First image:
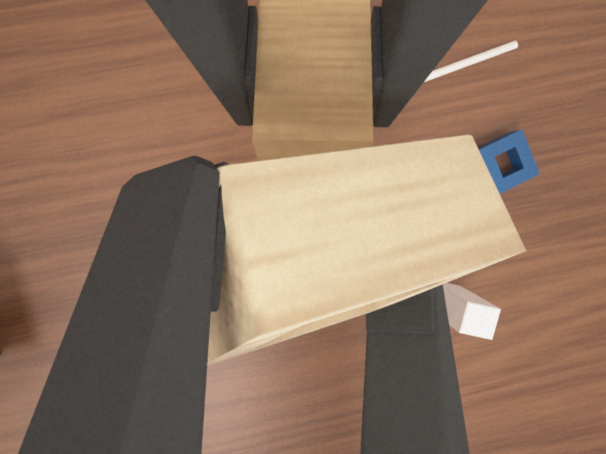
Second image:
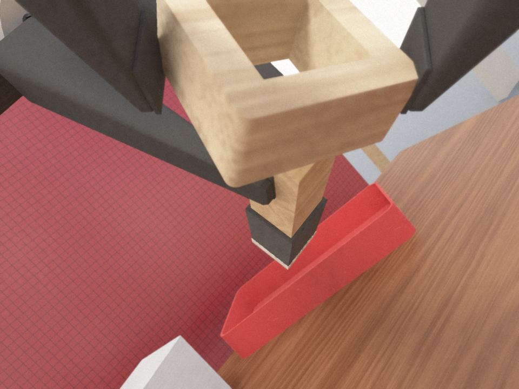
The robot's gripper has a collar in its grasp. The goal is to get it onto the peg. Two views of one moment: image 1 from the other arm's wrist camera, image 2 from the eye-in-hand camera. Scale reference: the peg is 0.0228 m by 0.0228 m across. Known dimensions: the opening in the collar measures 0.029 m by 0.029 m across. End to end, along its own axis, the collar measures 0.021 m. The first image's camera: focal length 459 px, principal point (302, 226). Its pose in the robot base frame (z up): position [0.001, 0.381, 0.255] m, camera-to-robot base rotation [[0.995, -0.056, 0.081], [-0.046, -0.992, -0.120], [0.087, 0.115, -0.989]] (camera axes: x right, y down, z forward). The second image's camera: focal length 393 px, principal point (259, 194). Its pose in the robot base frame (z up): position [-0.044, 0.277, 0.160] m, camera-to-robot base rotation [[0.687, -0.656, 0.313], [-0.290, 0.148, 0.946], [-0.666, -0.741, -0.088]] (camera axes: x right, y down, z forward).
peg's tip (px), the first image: (312, 164)
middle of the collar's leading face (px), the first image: (305, 209)
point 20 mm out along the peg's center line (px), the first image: (310, 256)
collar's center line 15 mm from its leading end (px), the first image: (331, 283)
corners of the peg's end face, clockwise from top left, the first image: (252, 140), (373, 141), (360, 183), (263, 182)
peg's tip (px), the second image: (291, 132)
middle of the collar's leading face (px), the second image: (270, 99)
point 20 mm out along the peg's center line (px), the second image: (294, 92)
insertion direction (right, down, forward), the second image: [0.04, 0.35, 0.94]
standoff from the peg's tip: 12.1 mm
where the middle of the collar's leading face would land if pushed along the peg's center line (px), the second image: (270, 122)
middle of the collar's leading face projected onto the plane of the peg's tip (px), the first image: (306, 150)
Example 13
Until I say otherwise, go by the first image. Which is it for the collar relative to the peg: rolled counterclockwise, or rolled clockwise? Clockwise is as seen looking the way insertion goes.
clockwise
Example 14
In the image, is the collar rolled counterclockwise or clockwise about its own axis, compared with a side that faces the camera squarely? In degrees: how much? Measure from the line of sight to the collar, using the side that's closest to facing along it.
clockwise, 29°
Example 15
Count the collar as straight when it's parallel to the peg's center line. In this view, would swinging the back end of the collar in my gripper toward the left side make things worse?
No
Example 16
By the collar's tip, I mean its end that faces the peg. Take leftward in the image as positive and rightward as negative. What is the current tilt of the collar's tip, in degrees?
20°
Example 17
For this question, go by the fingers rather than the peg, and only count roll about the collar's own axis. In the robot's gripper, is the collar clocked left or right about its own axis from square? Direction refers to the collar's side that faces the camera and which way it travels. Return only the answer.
left
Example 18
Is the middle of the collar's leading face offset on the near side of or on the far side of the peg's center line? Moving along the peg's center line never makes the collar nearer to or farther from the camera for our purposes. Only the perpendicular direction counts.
near side
